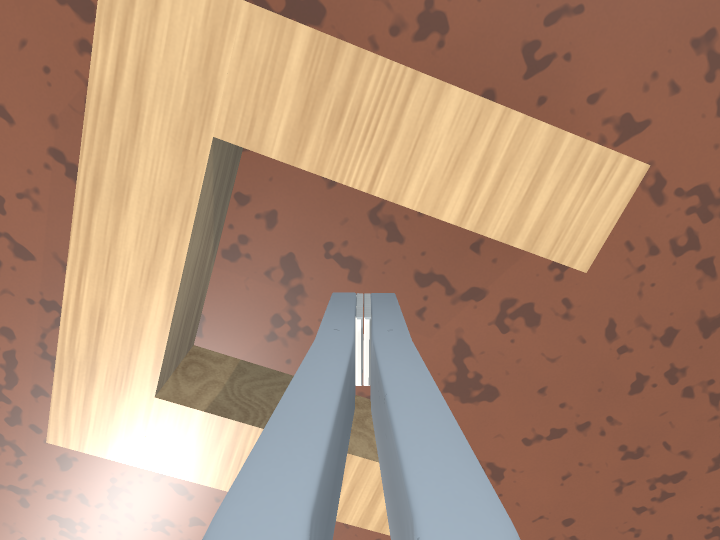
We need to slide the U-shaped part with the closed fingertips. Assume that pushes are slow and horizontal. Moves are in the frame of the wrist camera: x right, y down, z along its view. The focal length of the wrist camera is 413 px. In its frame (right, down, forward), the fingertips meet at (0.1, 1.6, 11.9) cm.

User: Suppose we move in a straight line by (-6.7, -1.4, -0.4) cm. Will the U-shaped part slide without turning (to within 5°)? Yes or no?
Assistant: Yes

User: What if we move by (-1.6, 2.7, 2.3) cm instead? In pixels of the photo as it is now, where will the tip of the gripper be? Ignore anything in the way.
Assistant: (316, 393)

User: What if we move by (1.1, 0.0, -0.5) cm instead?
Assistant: (403, 327)

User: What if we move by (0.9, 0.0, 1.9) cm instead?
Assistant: (388, 317)
